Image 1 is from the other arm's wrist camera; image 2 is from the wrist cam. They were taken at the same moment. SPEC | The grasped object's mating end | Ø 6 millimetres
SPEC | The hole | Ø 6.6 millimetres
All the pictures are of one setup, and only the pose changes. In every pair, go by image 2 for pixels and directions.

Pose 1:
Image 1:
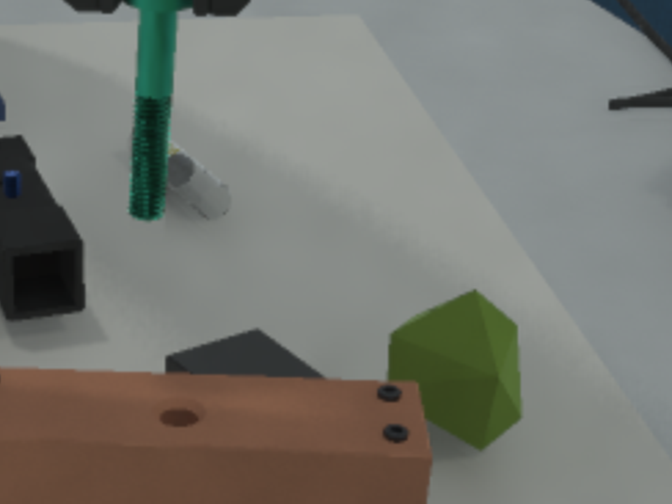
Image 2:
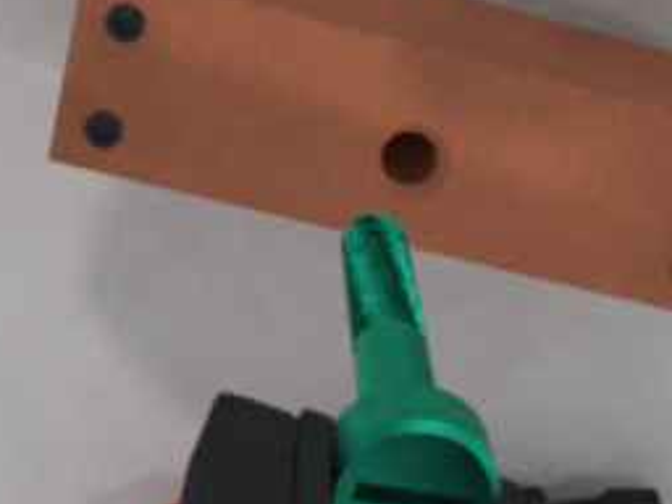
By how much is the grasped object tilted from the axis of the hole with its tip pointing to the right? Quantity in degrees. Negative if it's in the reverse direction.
-2
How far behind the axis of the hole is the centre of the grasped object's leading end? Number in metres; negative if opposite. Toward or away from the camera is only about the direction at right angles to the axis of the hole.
-0.006
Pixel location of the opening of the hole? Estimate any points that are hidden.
(409, 162)

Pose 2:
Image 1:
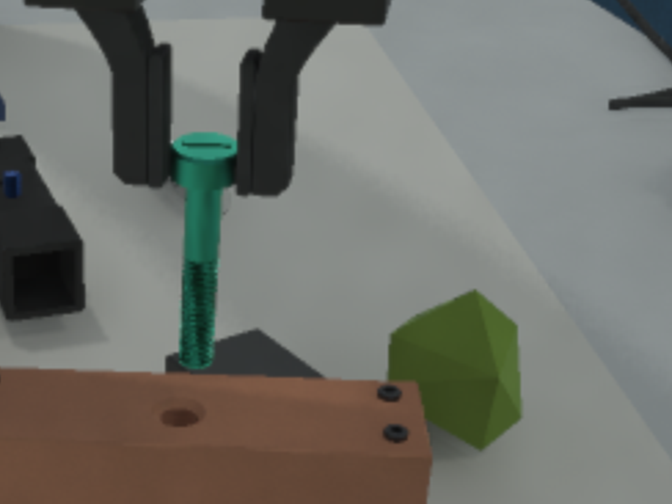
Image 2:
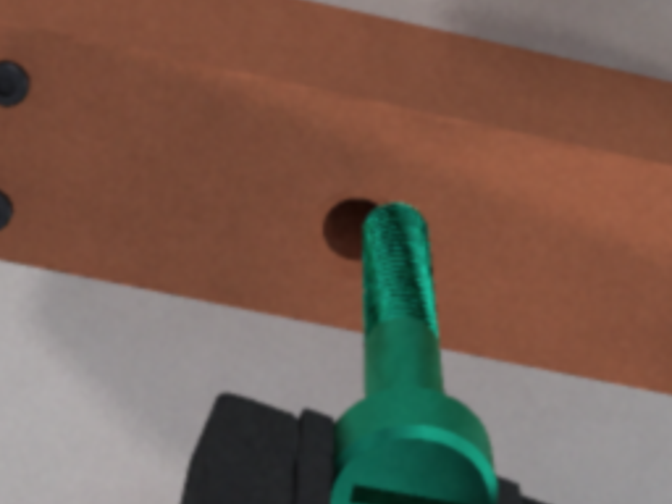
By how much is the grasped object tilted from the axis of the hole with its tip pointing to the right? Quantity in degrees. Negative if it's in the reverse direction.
0
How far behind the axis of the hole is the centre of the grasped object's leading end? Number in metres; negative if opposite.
-0.004
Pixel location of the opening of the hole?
(356, 235)

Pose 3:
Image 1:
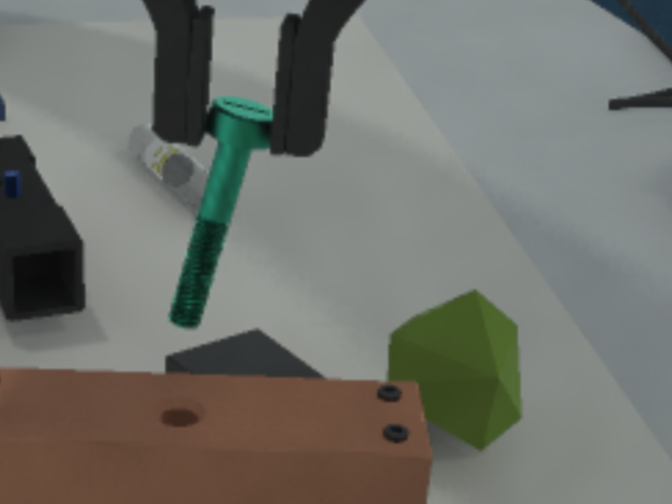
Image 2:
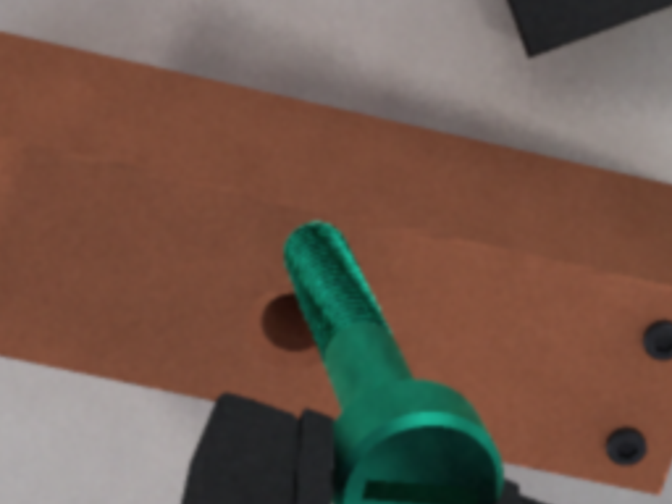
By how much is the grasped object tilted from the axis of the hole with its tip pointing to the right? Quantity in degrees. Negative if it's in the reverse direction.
-14
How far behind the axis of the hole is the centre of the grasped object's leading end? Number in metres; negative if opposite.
-0.013
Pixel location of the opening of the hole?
(292, 329)

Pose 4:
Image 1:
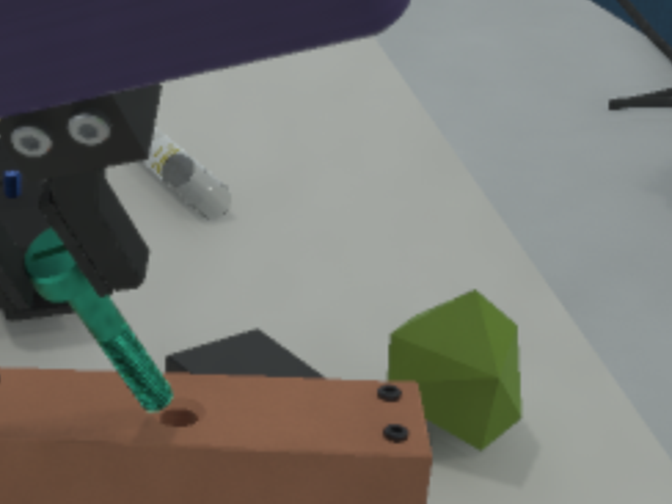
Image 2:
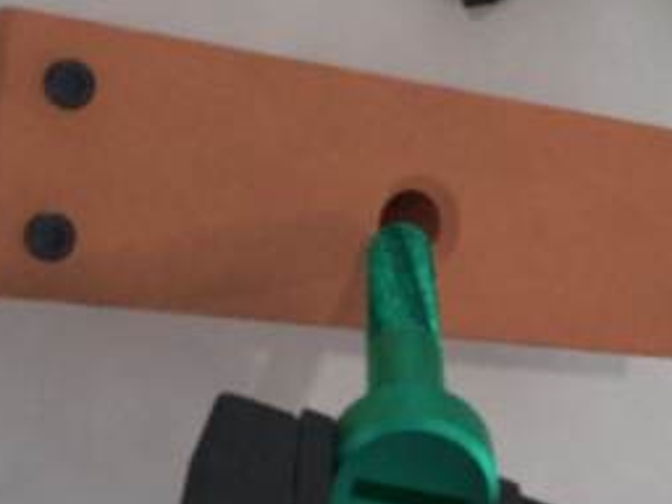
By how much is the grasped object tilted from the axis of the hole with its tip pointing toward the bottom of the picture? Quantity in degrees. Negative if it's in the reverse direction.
-22
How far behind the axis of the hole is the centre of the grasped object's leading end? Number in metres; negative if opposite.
-0.003
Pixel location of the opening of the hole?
(416, 225)

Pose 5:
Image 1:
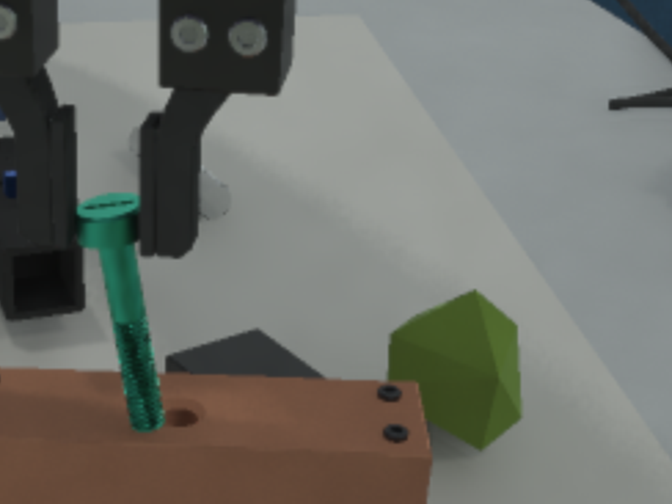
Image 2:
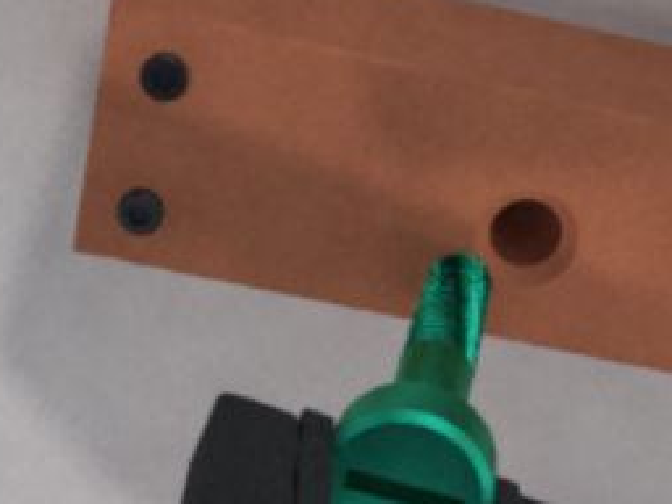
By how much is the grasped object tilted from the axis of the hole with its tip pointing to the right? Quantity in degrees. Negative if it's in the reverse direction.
8
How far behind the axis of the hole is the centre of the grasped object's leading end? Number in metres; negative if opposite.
0.003
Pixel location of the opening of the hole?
(527, 239)
